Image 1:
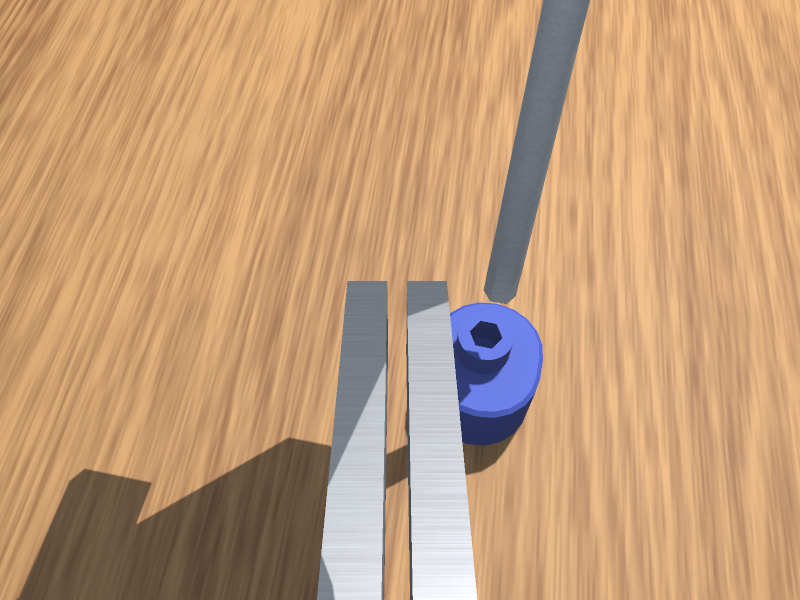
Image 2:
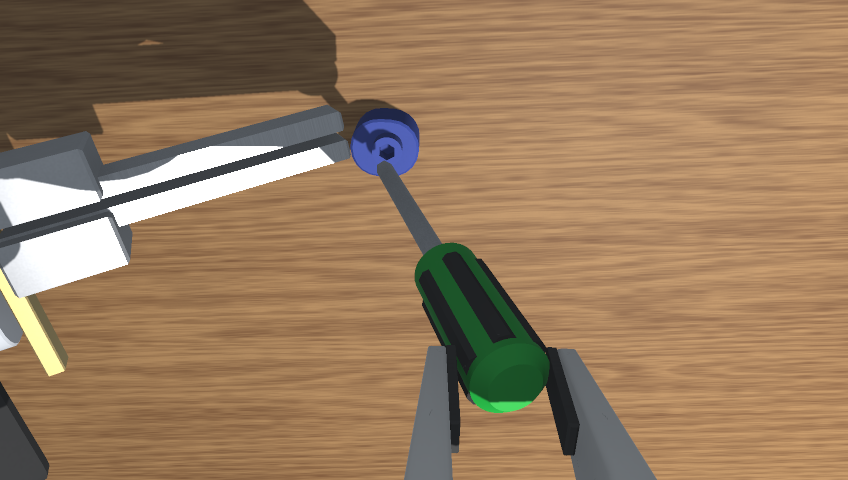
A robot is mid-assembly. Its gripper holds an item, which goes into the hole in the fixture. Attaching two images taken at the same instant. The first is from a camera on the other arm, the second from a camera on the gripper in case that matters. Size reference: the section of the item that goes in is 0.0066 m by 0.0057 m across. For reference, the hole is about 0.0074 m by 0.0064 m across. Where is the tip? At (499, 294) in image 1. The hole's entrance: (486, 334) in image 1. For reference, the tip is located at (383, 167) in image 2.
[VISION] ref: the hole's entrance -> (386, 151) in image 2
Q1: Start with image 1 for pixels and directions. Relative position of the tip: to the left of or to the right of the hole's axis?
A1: Right
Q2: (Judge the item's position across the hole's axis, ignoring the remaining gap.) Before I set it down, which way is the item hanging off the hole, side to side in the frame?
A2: Right
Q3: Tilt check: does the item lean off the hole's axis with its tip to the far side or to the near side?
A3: Near side
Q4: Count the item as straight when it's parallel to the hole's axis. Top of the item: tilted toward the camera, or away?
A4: Away
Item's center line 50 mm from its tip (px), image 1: (552, 61)
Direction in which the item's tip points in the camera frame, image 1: [-0.07, 0.71, 0.70]
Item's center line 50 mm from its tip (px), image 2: (415, 220)
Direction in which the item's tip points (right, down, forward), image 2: [-0.26, -0.44, 0.86]
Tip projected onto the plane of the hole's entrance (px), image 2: (386, 153)
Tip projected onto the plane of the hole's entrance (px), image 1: (489, 335)
